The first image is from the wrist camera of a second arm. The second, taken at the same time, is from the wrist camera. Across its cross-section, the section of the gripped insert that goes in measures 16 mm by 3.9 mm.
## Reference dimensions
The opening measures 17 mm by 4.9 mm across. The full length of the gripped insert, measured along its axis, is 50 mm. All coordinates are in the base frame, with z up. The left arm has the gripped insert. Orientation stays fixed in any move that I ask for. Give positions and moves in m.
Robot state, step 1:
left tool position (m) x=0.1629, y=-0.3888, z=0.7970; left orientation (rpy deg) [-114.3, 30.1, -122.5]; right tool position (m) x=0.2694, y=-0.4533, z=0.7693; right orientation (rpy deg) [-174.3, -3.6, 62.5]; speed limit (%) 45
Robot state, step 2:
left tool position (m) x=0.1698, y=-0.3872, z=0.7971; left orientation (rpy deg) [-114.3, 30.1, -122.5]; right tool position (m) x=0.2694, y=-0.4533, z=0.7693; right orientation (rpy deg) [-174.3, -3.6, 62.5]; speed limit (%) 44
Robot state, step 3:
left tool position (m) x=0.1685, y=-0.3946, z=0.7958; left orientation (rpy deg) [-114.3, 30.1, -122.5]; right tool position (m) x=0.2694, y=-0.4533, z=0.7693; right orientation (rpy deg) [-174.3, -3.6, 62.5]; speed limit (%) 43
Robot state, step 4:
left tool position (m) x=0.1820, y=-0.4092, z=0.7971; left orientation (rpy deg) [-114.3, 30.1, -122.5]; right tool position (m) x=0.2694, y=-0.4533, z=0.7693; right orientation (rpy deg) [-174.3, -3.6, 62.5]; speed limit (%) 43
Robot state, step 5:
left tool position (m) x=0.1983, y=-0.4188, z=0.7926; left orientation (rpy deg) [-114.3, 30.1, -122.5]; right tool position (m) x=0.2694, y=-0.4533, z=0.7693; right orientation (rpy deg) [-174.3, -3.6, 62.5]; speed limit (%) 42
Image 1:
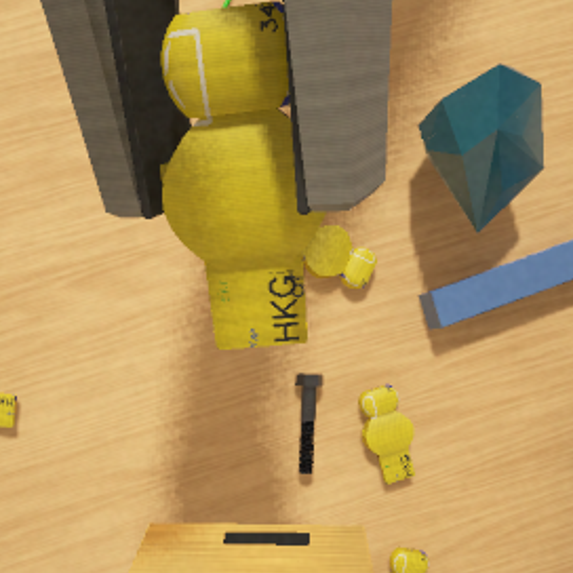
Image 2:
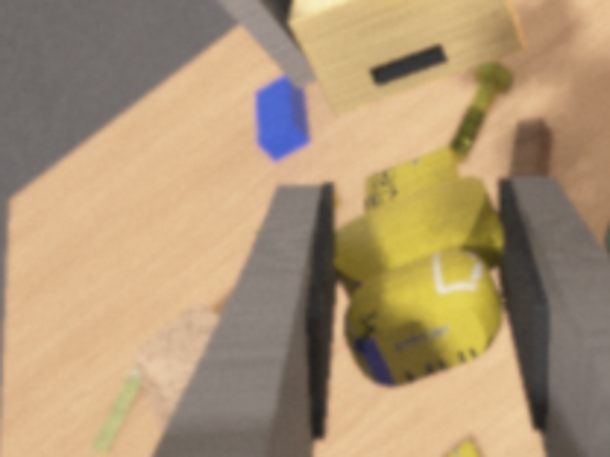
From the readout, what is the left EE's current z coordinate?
0.7926 m
